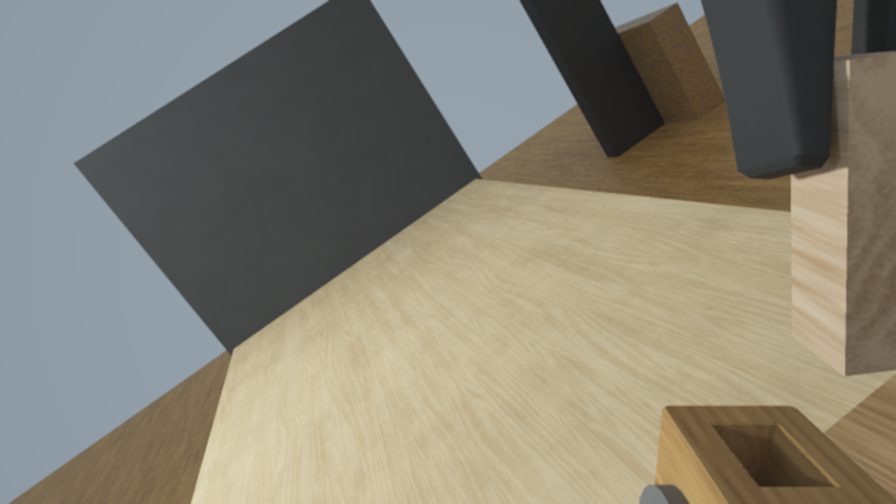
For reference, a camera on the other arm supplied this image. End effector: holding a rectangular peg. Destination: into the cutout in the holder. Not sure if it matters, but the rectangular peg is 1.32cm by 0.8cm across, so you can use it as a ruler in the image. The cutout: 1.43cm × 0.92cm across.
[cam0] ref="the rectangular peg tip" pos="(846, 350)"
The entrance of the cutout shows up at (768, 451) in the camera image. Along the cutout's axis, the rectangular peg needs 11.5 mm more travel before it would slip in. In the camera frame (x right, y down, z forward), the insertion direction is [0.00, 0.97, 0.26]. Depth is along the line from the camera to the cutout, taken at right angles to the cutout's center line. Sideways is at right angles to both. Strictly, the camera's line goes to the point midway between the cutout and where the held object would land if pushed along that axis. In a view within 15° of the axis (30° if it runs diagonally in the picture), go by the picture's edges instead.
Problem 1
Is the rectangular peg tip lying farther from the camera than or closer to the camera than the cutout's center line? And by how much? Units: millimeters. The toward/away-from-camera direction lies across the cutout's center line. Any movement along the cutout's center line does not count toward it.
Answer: 12 mm farther
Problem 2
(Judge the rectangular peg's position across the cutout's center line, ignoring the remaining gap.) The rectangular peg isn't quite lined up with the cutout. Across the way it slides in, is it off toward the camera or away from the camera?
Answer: away
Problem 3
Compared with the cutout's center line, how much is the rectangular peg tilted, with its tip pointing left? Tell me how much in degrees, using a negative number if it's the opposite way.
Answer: -7
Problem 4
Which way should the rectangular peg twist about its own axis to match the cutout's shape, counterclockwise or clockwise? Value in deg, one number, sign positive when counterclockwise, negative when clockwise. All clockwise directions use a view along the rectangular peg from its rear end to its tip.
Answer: 1
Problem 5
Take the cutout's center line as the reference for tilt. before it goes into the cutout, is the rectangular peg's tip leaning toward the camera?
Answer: no
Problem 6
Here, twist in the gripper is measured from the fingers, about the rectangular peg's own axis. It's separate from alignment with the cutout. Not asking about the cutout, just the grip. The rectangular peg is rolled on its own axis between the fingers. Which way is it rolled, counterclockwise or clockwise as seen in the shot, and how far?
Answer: Clockwise, 3°
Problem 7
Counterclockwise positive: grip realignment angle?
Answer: +3°
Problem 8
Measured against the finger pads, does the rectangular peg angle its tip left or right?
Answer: Right
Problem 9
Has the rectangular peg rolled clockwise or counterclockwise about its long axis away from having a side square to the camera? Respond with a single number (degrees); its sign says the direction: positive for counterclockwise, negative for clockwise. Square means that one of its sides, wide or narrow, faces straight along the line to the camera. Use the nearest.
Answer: 30
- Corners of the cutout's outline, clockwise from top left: (711, 423), (776, 423), (836, 485), (759, 485)
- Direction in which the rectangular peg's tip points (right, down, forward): [0.15, 0.96, 0.25]
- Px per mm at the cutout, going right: 8.8
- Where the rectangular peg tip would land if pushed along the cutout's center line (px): (833, 427)
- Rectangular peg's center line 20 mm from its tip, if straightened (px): (872, 205)
